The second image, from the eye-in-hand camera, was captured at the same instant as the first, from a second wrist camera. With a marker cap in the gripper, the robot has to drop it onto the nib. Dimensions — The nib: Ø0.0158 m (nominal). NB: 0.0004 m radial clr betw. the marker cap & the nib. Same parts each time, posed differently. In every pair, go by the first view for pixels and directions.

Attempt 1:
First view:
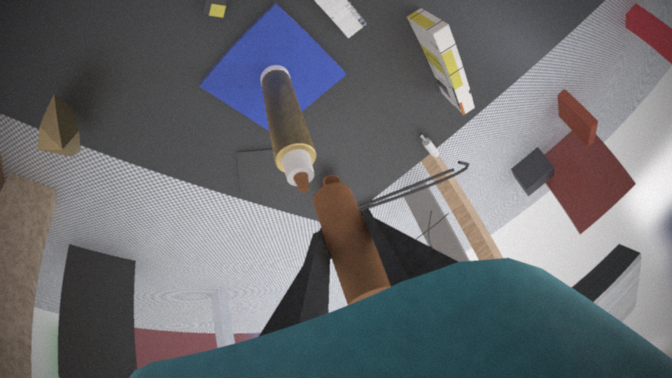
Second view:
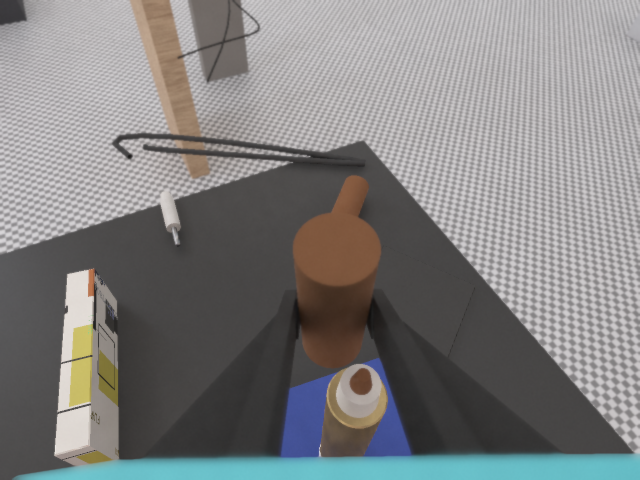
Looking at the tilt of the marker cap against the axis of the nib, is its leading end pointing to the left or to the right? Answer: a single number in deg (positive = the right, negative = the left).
-1
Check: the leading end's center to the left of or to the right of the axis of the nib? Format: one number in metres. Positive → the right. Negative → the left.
+0.0122
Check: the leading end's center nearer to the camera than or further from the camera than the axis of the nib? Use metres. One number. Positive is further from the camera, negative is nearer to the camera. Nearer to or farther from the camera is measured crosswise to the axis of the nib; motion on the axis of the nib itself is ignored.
+0.0097
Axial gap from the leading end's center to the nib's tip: 0.0022 m

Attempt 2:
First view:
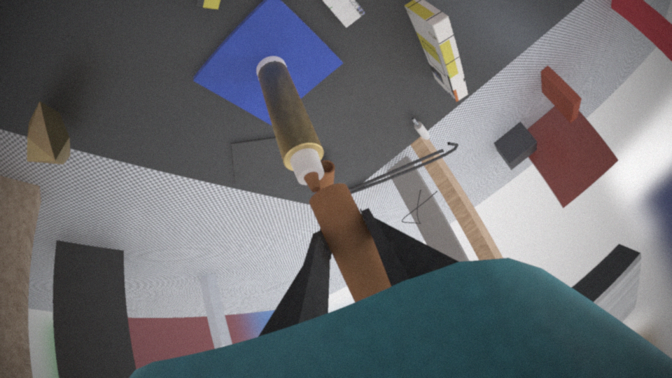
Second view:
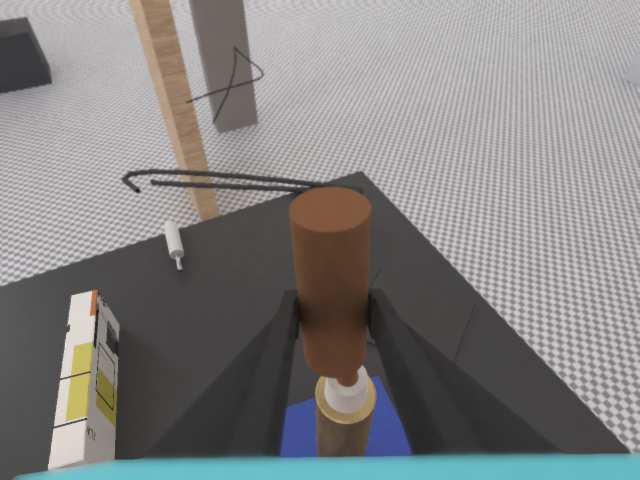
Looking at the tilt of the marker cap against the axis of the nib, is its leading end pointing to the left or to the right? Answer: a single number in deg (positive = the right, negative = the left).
-3
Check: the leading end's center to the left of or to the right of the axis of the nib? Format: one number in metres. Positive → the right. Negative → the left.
+0.0046
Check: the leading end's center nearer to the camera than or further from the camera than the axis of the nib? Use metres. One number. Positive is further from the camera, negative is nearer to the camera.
+0.0016
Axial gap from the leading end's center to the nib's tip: 0.0042 m

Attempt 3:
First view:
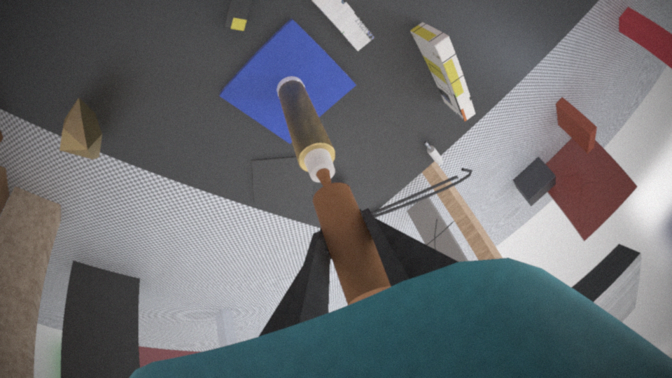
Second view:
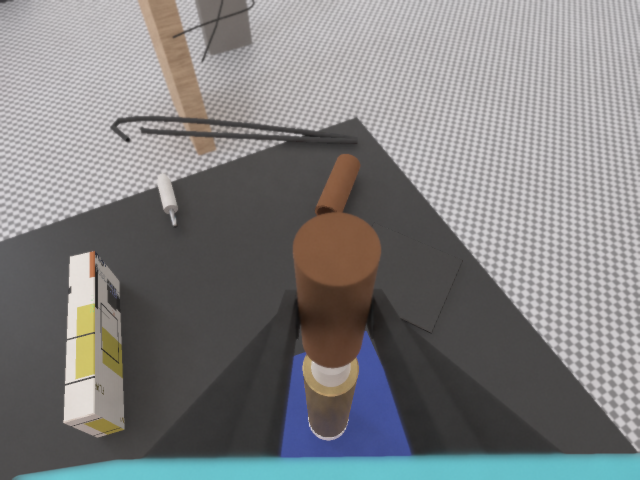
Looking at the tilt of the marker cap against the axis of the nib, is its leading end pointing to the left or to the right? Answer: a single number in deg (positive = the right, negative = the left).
0
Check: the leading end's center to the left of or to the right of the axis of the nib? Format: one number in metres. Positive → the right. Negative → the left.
0.0000
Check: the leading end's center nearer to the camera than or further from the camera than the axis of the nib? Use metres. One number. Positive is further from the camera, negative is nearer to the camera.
0.0000
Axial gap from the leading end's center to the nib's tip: 0.0091 m

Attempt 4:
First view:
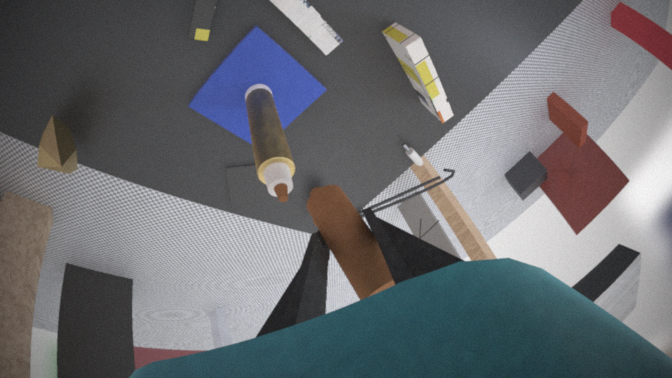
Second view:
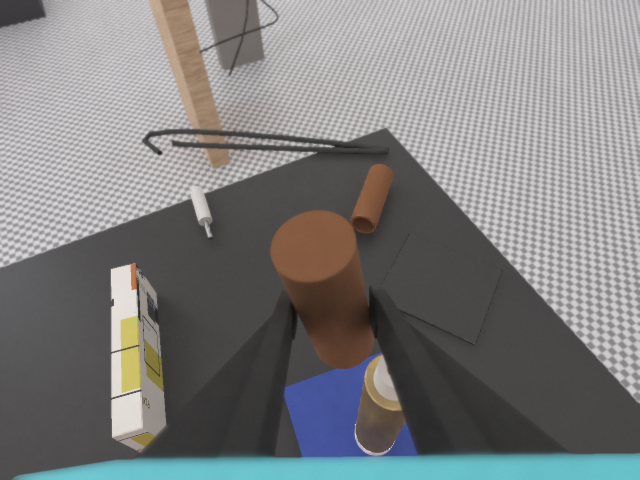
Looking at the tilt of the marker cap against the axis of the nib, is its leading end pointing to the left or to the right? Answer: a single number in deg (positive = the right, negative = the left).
-8
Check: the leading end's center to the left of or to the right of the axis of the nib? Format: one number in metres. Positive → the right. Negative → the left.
+0.0204
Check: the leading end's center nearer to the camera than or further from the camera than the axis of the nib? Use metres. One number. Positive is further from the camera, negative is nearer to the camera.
-0.0001
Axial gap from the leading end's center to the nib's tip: 0.0089 m

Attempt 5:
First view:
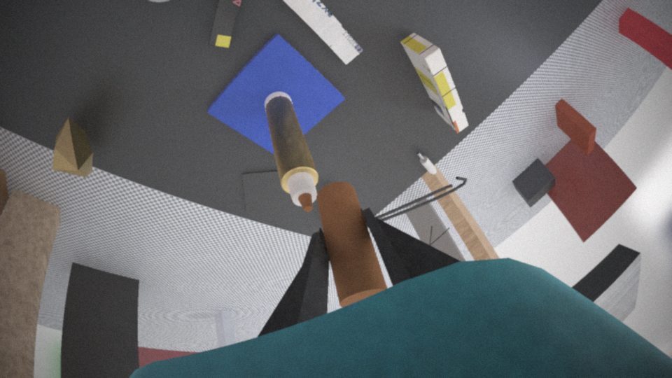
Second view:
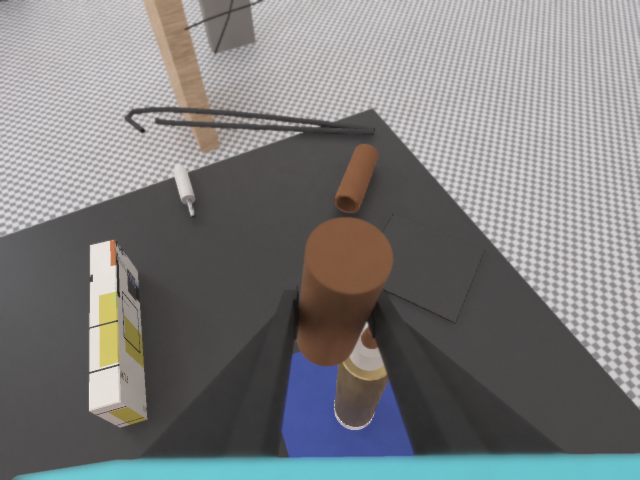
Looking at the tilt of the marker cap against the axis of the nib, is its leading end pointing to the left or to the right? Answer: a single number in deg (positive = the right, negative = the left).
+5
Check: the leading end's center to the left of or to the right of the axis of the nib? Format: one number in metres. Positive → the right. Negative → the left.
+0.0161
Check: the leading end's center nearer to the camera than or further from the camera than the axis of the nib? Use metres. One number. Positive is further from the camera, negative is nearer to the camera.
-0.0060
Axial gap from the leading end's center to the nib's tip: 0.0021 m

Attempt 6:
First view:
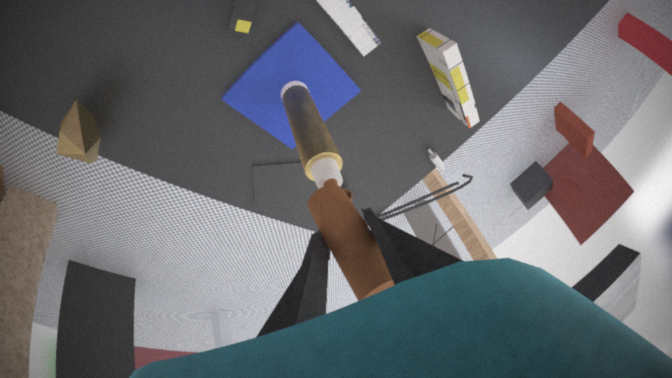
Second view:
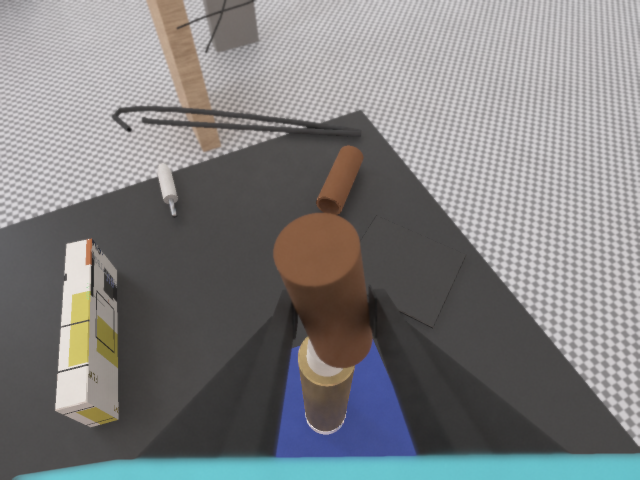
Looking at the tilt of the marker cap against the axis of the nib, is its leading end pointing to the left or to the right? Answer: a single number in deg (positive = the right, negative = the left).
-8
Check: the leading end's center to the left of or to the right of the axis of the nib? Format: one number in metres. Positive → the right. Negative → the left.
-0.0052
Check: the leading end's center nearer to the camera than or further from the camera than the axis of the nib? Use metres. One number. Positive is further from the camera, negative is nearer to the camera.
-0.0012
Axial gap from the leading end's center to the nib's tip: 0.0016 m
